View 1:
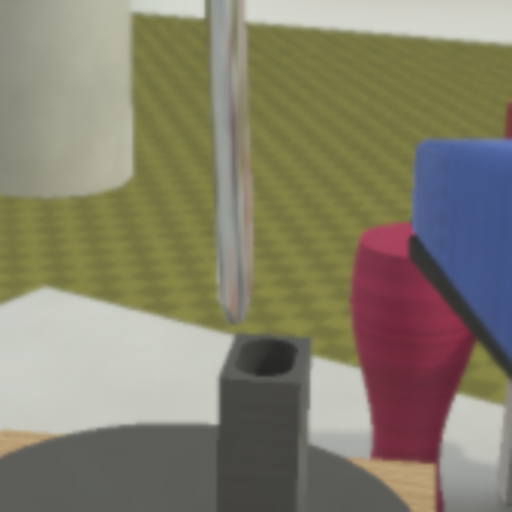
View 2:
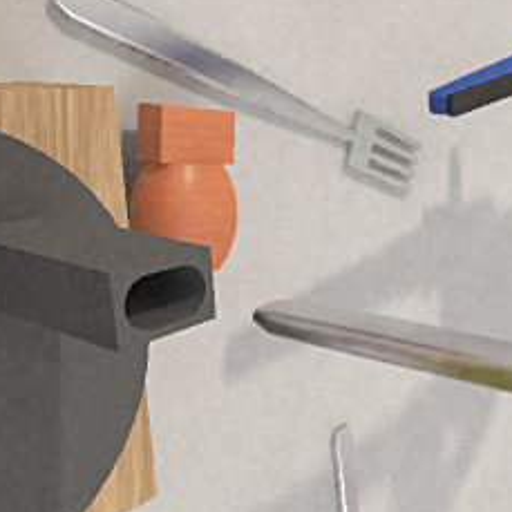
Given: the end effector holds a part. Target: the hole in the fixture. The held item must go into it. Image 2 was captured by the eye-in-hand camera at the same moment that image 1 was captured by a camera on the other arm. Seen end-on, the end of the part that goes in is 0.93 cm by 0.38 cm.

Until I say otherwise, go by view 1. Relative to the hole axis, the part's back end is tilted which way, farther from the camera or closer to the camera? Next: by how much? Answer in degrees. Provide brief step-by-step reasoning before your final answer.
If it were straight, the part would be seen about 69° from end-on
It's seen about 63° from end-on
Its back end leans 69 - 63 = 6° closer to the camera, so its leading end points farther from the camera
=> closer, 6 degrees
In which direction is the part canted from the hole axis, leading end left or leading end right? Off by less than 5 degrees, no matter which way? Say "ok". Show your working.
Leading end at (237, 314)
30 mm back along its center line: (228, 87)
If it were straight, that would be at (240, 80)
The difference has a component of 11.1 px left
At about 8.45 px/mm, that's 11.1 / 8.45 = 1.3 mm
Its back end leans asin(1.3 / 30) = 2° that way, so its leading end points right
=> ok
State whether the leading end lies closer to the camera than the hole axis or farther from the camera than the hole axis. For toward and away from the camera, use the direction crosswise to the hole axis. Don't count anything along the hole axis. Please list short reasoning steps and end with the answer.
View 1: leading end at (237, 314), hole at (266, 357)
View 2: leading end at (265, 311), hole at (166, 297)
Let g be the gap along the axis, d the offset away from view 1's camera, and s the offset to the right in view 1
s ≈ -4.0 mm
In view 1 it looks 5.4 mm out along the axis: 0.92 g + 0.39 d = 5.4
In view 2 it looks 13.4 mm out along the axis: 0.64 g - 0.63 d - 0.44 s = 13.4
Solving: g = 9.6 mm, d = -8.7 mm
=> closer
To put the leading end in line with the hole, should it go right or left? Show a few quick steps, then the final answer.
Leading end at (237, 314), hole at (266, 357)
Gap along the axis ≈ 9.5 mm
Pushed straight in, it lands at (236, 382)
Its miss has a component of 29.7 px left
Scale that way ≈ 7.41 px/mm
Offset = 29.7 / 7.41 = 4.0 mm
=> right
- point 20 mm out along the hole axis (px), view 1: (269, 217)
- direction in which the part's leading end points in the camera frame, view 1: [0.07, 0.87, 0.49]
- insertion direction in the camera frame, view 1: [0.02, 0.92, 0.39]
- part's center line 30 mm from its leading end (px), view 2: (455, 354)
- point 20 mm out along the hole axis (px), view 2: (270, 325)
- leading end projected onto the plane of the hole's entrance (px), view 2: (219, 299)
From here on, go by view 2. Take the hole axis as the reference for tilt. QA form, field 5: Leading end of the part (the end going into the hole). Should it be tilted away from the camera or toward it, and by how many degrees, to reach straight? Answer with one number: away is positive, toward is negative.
7°
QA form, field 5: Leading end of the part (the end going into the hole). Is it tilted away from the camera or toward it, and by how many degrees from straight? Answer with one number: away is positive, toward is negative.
-7°
